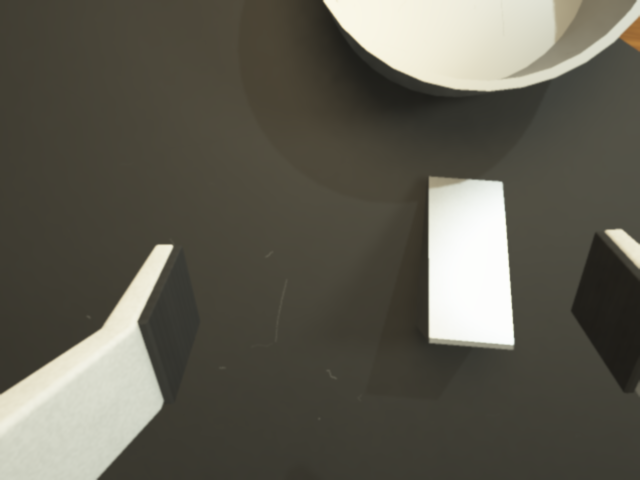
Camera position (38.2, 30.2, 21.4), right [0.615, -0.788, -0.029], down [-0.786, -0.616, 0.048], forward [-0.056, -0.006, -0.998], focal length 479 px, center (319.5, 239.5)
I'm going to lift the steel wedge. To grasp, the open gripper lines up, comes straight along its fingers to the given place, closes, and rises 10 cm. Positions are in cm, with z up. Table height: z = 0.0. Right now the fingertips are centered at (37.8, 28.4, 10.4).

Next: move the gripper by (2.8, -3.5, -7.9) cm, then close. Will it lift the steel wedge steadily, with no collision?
Yes
